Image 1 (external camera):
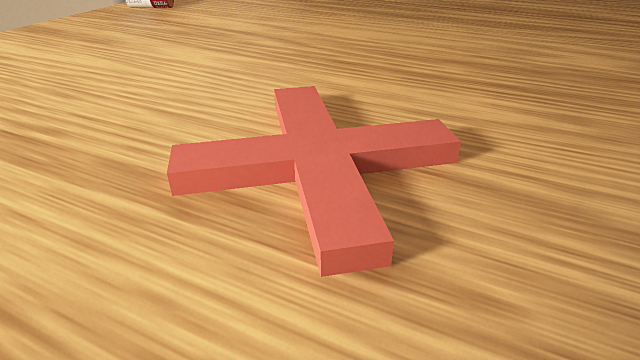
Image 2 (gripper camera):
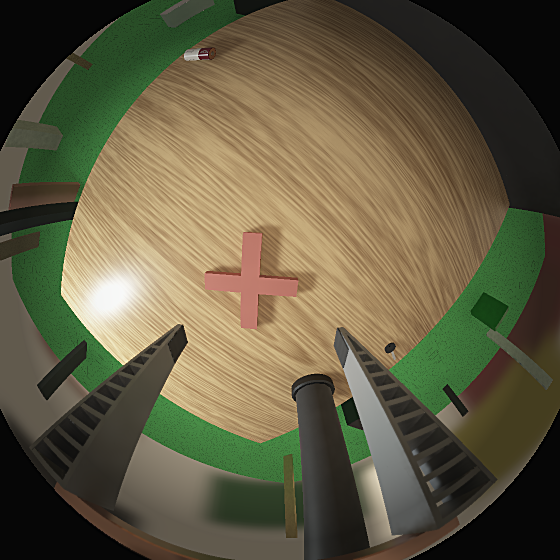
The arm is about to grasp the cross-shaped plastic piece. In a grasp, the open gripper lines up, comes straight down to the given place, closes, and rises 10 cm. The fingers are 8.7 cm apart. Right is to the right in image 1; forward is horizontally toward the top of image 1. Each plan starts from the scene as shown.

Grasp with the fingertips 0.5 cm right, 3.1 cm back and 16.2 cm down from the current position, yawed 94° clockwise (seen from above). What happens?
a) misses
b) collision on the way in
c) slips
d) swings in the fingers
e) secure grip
a

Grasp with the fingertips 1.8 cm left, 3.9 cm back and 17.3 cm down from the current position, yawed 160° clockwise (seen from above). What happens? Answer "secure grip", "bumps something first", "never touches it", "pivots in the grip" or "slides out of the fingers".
bumps something first

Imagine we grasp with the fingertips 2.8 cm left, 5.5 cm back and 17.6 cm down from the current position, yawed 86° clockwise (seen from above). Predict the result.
A finger hits the cross-shaped plastic piece on the way in.

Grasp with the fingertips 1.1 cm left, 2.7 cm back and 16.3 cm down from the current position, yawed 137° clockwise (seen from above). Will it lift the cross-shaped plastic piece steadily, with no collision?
No.

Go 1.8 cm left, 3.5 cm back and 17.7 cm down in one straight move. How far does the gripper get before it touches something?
About 17.1 cm
